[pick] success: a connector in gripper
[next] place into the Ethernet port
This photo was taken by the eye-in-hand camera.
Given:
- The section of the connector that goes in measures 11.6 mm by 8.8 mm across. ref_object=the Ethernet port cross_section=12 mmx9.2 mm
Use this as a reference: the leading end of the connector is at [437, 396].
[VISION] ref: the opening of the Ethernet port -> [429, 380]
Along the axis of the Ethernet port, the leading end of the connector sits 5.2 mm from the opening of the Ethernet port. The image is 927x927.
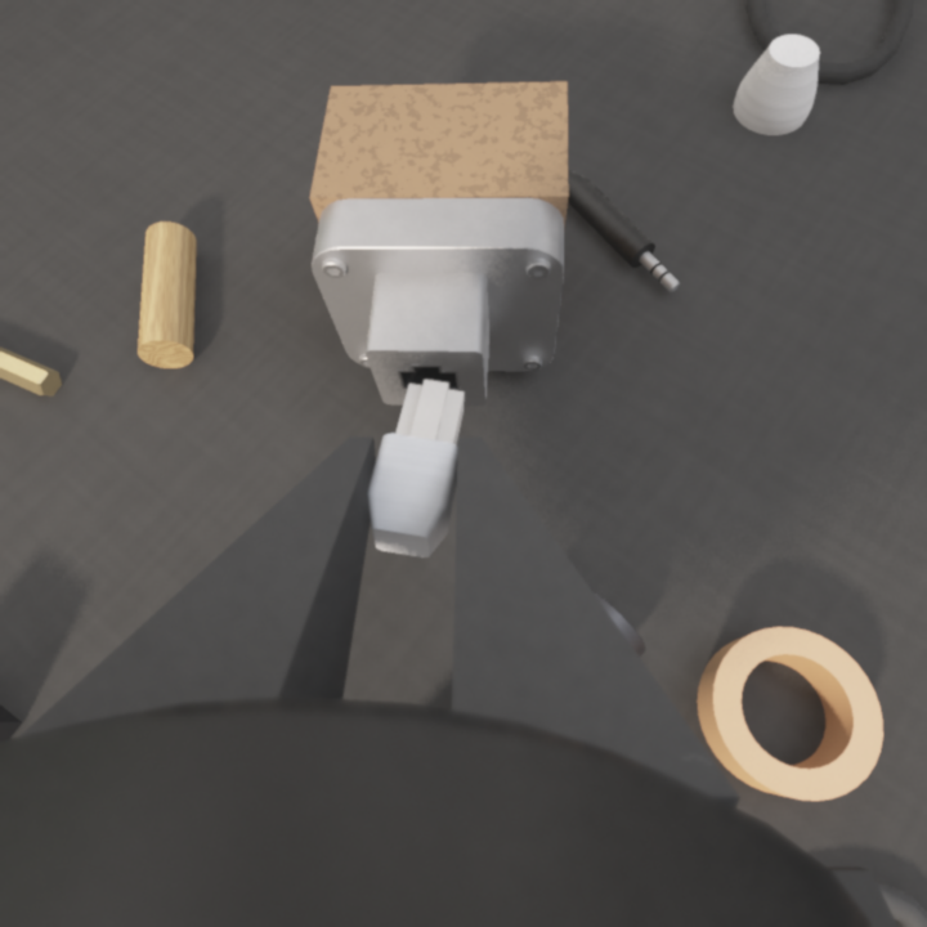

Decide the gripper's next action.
Tilt the connector's rear end 7 degrees right and 7 degrees away from the camera, pivoting on its tip. Roll it 4 degrees counterclockwise, as seen from its rear end. Shift the connector 2.0 mm left and 2.5 mm away from the camera. Then guide it straight in.
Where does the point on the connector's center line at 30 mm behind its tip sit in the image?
[406, 522]
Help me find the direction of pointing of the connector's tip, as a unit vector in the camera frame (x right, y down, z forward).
[0.17, -0.85, 0.50]
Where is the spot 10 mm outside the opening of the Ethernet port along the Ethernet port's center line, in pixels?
[425, 421]
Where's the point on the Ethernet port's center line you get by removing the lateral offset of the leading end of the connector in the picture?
[427, 401]
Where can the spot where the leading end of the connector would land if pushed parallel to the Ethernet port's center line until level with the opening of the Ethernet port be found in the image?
[438, 375]
